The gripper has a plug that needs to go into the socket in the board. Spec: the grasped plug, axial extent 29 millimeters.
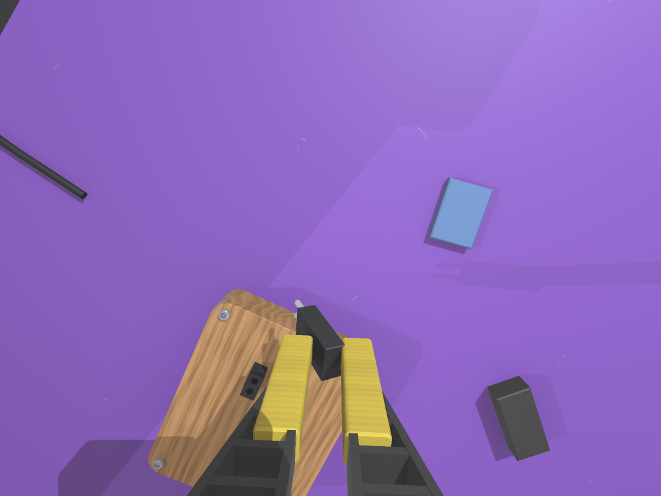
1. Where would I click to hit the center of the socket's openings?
(251, 386)
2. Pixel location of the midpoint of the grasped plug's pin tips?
(296, 308)
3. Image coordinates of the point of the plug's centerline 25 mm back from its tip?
(327, 354)
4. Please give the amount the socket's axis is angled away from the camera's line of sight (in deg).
35 degrees
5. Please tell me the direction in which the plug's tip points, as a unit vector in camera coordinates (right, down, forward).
[-0.43, -0.38, 0.82]
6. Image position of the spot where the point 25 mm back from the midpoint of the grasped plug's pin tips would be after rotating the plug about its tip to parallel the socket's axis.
(288, 341)
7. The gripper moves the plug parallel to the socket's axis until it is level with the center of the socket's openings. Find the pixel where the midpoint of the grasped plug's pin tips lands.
(300, 295)
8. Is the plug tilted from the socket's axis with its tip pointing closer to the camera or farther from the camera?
Closer
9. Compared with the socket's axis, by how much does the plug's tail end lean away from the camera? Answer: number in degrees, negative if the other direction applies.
4
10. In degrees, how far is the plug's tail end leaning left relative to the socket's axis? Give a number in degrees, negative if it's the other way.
-28
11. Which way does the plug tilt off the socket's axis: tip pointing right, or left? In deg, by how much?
Left, 28 degrees
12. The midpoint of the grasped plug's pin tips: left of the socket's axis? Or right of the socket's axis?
Right
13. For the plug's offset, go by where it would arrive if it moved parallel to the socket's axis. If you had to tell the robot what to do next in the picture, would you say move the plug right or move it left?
I'd say move it left.
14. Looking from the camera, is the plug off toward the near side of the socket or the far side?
Near side
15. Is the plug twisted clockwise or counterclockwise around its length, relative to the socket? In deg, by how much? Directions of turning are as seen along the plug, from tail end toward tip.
Counterclockwise, 23 degrees
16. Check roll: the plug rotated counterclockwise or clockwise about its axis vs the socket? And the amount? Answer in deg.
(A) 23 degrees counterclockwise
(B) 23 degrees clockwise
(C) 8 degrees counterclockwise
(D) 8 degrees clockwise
A
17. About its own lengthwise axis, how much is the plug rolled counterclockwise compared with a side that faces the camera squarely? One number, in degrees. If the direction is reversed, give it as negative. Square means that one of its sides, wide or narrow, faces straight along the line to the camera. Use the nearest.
-31
